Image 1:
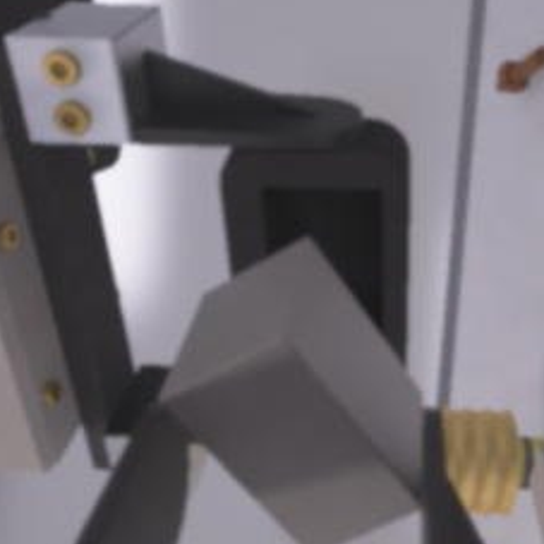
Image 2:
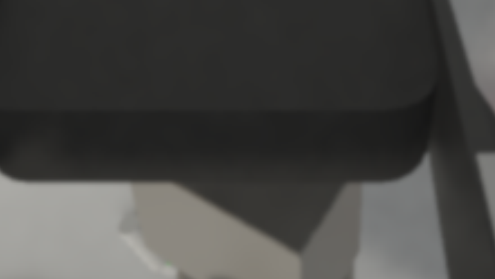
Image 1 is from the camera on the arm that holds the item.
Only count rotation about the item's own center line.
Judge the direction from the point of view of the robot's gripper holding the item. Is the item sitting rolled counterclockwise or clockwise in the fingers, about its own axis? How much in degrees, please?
31.5° counterclockwise
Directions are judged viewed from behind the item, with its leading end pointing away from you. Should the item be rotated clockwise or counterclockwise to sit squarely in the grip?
clockwise
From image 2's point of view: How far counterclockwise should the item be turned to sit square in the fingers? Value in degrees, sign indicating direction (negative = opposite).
+31.5
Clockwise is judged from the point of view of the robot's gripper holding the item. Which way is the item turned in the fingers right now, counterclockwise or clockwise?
counterclockwise
